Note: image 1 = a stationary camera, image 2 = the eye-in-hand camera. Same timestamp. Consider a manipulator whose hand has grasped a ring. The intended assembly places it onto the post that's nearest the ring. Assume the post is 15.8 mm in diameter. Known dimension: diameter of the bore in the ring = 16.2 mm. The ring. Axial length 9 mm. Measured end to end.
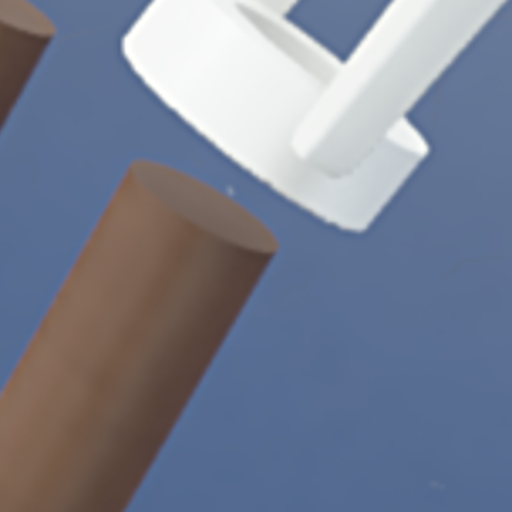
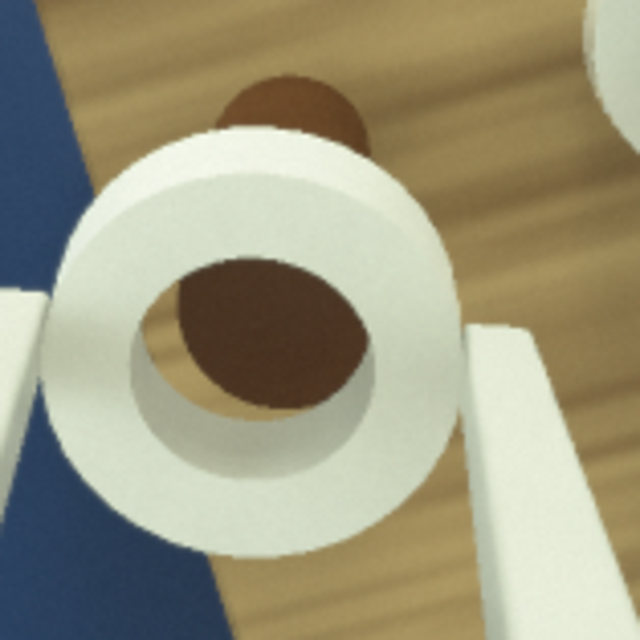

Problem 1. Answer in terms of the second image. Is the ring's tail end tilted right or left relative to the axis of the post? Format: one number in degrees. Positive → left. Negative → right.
0.6

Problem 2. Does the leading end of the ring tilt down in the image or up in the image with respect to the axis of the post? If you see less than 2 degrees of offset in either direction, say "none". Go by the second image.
up

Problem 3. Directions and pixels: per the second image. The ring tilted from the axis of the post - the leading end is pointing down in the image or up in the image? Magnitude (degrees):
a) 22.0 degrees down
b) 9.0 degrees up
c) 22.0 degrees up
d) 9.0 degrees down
b

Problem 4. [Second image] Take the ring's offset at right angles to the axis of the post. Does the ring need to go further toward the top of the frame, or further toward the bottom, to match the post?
Further toward the bottom

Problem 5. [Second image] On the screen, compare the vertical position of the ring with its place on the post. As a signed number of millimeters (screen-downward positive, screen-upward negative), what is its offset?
-1.2 mm

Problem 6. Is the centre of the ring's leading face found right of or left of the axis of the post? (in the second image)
left
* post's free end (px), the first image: (204, 205)
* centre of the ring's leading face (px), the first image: (242, 135)
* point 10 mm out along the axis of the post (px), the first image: (256, 115)
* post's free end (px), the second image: (285, 306)
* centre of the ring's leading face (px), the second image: (256, 316)
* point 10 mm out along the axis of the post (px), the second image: (284, 339)
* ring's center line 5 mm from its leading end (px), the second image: (254, 344)
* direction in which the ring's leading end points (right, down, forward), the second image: [0.02, -0.39, 0.92]
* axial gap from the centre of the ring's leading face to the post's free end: 8.2 mm
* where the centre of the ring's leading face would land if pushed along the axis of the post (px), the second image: (258, 289)
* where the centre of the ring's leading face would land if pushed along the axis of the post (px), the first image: (199, 209)

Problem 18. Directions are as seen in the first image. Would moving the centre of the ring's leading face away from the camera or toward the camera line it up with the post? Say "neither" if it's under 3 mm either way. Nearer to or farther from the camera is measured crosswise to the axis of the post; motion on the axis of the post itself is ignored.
neither

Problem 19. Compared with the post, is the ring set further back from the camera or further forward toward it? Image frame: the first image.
Further forward

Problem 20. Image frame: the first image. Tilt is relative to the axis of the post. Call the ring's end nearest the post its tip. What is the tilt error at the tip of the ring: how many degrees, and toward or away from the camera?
3.6° toward the camera

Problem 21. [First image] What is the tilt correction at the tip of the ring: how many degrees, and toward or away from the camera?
3.6° away from the camera
